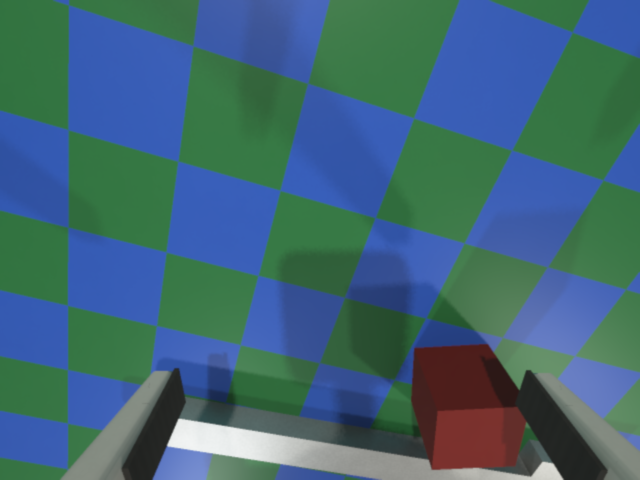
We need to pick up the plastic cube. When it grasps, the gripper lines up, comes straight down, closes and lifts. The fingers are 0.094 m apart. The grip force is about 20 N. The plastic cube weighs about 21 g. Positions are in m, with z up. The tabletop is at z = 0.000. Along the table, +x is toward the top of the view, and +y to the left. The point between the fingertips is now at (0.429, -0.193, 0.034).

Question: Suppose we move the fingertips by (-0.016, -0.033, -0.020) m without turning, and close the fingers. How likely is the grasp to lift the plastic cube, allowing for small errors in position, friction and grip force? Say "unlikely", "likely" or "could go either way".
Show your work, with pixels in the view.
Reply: Open fingertips: (306, 374) and (571, 375)
Their height above the table: 0.014 m
Way in: clear.
The fingers overlap it by 0.015 m from their tips.
Width at the pads: 0.029 m
Once gripped, the pads press on it about 5° from head-on.
Weight: about 21 g
Center of mass: (461, 403), 0.013 m horizontally from the middle of where it's gripped
The pads can hold that.
Answer: likely

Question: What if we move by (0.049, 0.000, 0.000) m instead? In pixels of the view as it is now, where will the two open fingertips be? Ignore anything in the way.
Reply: (146, 216) and (572, 220)

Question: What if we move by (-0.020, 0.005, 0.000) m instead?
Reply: (178, 435) and (489, 436)

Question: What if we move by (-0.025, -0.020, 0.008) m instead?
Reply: (256, 471) and (581, 472)

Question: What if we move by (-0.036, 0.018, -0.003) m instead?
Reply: (149, 459) and (434, 460)
